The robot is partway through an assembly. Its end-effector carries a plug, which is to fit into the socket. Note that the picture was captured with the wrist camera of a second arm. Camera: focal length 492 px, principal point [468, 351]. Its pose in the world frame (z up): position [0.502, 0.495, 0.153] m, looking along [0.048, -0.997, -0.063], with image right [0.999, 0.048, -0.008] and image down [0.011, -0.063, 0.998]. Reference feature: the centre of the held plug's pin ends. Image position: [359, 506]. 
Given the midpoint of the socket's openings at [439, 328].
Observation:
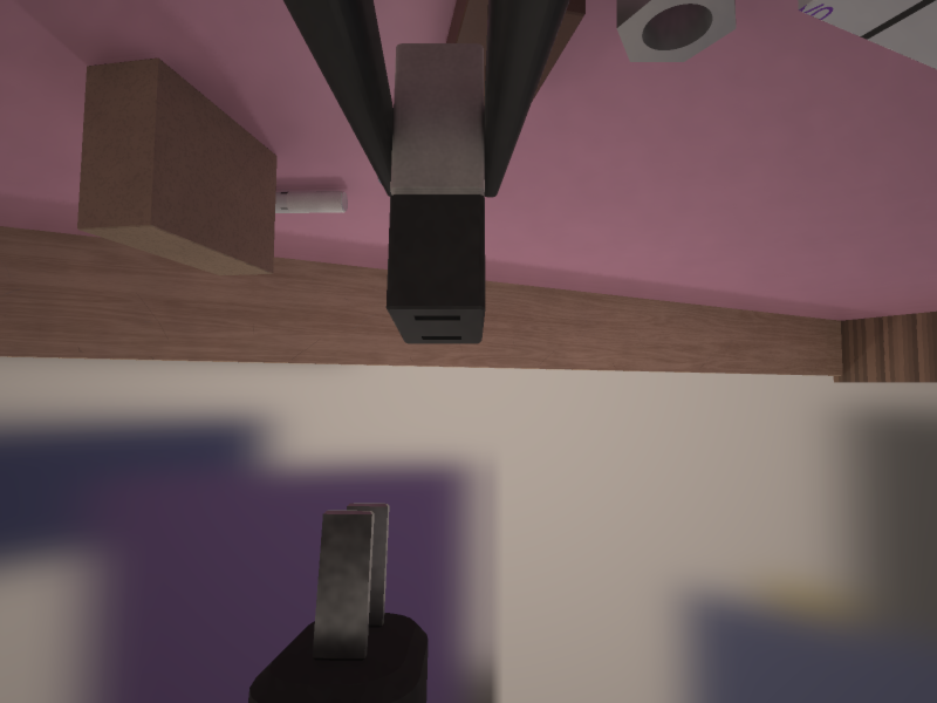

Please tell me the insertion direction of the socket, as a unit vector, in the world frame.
[0.00, -0.15, -0.99]
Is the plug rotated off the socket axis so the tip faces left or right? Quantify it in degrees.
Right, 1°
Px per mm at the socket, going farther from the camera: 1.6
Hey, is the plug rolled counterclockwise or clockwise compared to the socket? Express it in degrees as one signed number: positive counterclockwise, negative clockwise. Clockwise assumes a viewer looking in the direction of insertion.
0
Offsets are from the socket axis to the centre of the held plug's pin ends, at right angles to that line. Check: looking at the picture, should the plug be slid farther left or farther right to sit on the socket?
Farther right
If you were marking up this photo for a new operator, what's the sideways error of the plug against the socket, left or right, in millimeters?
Left, 11.4 mm
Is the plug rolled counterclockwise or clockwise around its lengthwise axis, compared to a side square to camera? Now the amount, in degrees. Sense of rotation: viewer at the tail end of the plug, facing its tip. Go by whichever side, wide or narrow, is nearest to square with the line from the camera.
Counterclockwise, 12°
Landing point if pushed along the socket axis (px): [368, 317]
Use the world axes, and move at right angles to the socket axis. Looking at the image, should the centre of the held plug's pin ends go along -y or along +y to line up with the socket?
-y
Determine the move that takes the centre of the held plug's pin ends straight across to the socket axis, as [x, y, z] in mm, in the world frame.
[11.0, -6.1, 0.9]
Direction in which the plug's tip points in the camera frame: [0.01, -0.97, 0.23]
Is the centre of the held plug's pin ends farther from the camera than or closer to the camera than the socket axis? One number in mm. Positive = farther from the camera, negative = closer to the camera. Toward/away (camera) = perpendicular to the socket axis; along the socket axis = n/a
-5.2
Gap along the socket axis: 27.9 mm
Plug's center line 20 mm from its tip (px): [350, 664]
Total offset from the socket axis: 12.6 mm
